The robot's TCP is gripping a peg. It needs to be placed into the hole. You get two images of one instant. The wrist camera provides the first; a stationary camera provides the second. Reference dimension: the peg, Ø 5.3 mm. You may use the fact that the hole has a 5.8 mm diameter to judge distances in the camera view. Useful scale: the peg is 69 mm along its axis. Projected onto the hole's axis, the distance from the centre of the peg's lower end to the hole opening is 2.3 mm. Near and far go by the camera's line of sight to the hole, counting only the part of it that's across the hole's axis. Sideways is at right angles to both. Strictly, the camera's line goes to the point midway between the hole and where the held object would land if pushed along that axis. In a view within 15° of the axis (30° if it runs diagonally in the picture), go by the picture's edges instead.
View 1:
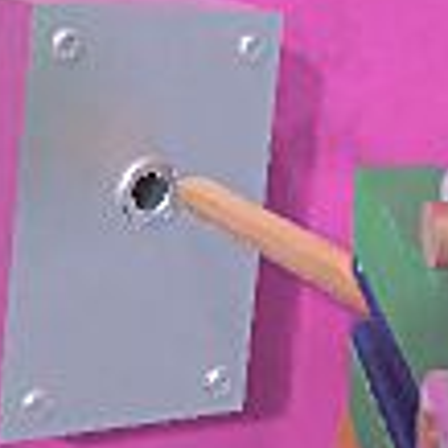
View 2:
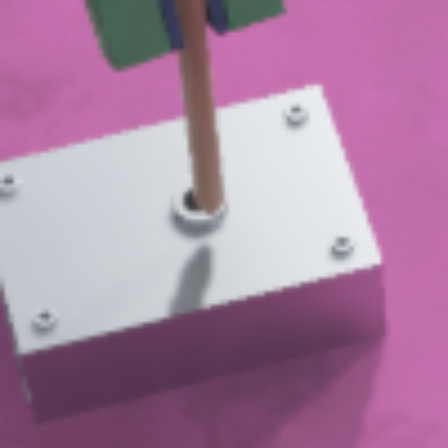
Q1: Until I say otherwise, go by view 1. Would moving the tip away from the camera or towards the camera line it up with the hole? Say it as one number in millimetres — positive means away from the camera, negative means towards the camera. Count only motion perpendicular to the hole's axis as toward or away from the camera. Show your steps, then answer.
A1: View 1: tip at [185, 188], hole at [150, 192]
View 2: tip at [211, 209], hole at [199, 199]
Let g be the gap along the axis, d the offset away from view 1's camera, and s the offset downward in view 1
s ≈ -3.1 mm
In view 1 it looks 4.1 mm out along the axis: 0.53 g + 0.85 d + 0.01 s = 4.1
In view 2 it looks -1.9 mm out along the axis: 0.62 g - 0.74 d + 0.26 s = -1.9
Solving: g = 2.3 mm, d = 3.4 mm
Final answer: -3.4
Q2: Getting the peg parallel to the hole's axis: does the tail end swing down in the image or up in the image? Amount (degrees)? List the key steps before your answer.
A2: Tip at [185, 188]
30 mm back along its center line: [300, 251]
If it were straight, that would be at [303, 253]
The difference has a component of 0.1 px up in the image
At about 8.18 px/mm, that's 0.1 / 8.18 = 0.0 mm
Its tail end leans asin(0.0 / 30) = 0° that way
Final answer: 0°
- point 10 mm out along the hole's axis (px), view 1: [184, 212]
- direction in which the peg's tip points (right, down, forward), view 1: [-0.43, -0.12, 0.89]
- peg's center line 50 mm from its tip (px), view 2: [189, 16]
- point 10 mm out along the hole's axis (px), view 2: [195, 163]
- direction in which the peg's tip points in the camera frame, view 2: [0.04, 0.69, 0.73]
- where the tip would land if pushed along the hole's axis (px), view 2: [212, 217]
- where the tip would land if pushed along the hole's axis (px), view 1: [178, 184]
